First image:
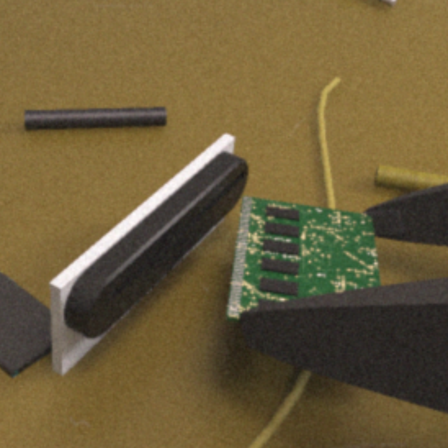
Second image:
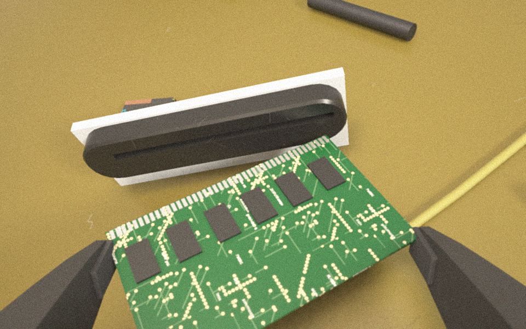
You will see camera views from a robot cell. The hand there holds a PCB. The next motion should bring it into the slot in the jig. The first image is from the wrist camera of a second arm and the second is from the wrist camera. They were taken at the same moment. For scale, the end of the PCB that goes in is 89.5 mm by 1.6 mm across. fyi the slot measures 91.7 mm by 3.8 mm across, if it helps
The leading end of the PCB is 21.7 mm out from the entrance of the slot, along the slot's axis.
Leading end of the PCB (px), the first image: (235, 250)
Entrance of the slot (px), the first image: (183, 230)
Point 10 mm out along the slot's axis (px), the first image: (206, 240)
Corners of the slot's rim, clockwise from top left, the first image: (111, 293), (244, 170), (243, 177), (111, 301)
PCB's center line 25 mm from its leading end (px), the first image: (301, 260)
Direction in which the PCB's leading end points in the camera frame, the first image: [-0.99, -0.15, 0.02]
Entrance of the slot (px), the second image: (220, 137)
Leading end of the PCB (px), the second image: (224, 180)
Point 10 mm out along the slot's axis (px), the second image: (220, 156)
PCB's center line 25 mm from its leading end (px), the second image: (256, 231)
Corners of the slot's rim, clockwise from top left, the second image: (112, 154), (333, 111), (334, 118), (117, 160)
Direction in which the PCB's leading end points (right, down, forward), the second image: [-0.48, -0.65, 0.59]
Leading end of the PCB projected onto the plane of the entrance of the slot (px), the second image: (224, 136)
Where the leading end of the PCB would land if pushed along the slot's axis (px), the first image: (186, 227)

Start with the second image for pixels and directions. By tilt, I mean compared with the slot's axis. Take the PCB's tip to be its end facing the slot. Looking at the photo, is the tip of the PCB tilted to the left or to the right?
To the left.

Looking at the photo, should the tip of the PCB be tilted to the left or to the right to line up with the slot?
To the right.

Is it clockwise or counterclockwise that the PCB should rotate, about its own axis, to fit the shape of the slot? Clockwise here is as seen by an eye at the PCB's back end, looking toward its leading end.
Counterclockwise

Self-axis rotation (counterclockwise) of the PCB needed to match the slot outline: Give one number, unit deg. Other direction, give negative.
10.6

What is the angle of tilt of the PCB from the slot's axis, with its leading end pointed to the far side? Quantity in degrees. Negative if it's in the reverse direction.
7.1

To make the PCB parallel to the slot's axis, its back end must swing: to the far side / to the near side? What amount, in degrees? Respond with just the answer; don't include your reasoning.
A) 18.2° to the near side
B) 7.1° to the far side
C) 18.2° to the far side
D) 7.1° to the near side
B

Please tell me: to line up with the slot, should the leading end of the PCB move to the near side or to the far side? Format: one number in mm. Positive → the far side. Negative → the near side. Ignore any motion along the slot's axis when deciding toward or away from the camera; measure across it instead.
0.5

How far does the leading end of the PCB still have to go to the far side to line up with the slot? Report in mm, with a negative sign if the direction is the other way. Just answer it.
0.5

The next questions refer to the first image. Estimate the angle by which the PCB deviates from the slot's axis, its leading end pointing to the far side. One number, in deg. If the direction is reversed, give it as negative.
-19.2
